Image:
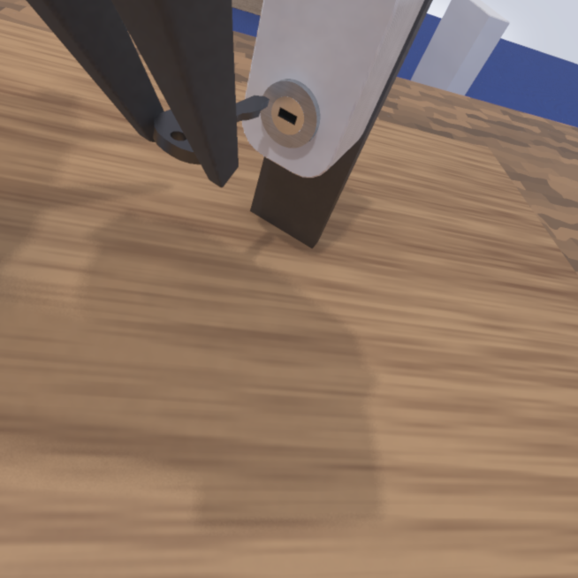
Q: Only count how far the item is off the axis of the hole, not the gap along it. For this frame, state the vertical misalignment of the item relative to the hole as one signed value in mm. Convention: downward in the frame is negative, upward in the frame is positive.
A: +7 mm

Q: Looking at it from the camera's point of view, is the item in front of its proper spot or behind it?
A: behind

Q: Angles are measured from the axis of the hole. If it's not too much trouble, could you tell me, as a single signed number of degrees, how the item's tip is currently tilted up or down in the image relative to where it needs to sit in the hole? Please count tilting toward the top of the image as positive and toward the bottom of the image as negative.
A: -2°

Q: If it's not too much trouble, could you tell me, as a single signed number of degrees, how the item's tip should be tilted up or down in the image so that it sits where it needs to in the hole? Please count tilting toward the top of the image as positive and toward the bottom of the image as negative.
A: +2°

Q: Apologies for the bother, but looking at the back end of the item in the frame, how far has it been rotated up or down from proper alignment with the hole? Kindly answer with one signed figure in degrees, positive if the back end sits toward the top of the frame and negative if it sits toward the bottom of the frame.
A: +2°
